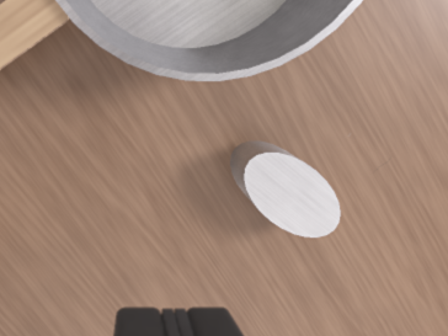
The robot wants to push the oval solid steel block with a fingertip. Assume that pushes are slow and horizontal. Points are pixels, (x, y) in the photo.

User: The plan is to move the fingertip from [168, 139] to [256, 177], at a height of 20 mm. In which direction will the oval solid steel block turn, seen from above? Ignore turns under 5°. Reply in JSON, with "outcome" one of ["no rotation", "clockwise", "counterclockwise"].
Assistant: {"outcome": "no rotation"}

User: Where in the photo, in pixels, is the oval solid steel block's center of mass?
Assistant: [283, 187]

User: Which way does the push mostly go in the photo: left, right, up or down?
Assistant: right
